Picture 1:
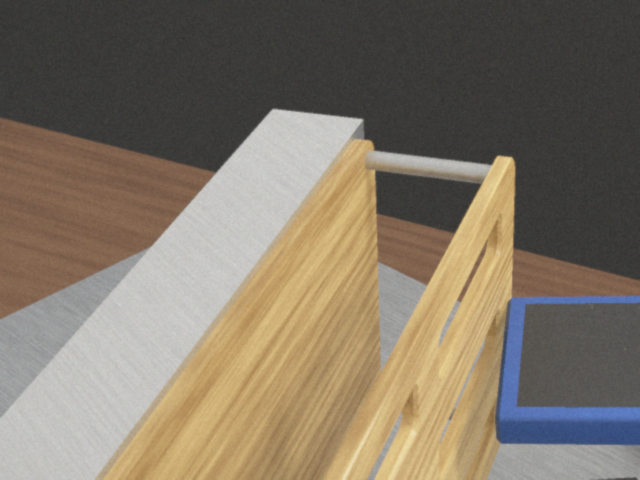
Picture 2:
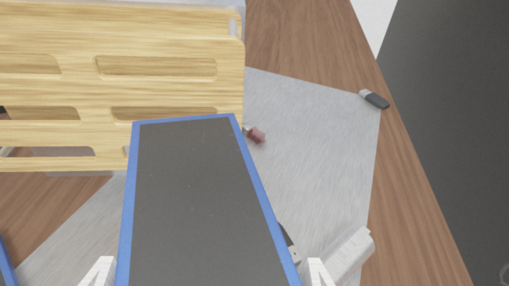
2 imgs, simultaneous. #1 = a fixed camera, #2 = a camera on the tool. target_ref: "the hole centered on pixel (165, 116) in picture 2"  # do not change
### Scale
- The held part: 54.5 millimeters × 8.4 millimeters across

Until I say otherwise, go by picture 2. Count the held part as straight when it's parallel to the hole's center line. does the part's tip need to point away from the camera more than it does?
no

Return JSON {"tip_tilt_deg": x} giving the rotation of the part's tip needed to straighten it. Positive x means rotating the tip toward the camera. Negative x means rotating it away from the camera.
{"tip_tilt_deg": 7}

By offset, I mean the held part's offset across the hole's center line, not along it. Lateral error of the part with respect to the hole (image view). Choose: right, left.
Right

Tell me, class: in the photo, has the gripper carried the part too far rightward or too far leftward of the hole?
It has carried it too far rightward.

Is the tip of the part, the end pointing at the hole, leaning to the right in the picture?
No

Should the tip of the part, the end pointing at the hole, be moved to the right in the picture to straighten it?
Yes
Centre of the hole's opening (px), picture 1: (471, 389)
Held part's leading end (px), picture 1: (502, 366)
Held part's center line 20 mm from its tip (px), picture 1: (582, 366)
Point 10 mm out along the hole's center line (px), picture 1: (511, 395)
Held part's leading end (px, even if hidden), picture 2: (185, 121)
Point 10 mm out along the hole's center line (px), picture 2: (162, 127)
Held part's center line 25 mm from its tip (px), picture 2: (189, 149)
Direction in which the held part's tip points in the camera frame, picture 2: [-0.26, -0.60, 0.76]
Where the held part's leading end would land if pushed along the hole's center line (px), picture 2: (186, 116)
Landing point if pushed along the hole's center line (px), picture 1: (483, 363)

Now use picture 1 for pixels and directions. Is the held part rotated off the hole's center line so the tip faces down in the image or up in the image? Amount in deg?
10° down
